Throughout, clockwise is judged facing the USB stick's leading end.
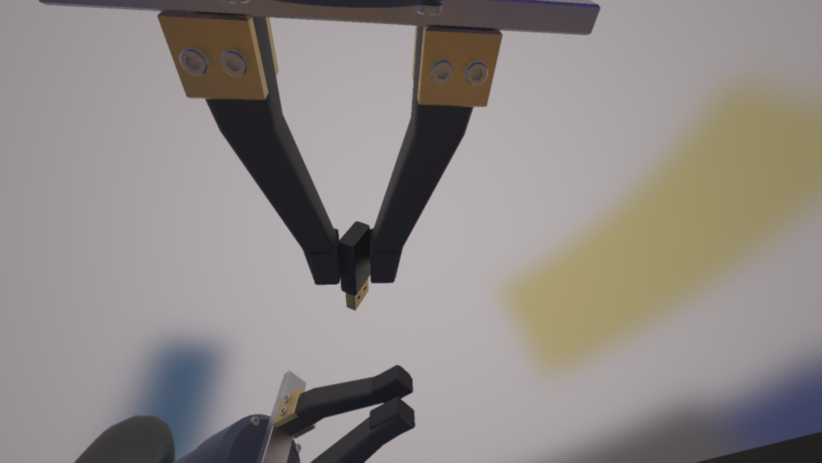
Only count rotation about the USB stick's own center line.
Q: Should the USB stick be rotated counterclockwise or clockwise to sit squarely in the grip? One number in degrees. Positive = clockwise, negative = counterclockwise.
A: 28
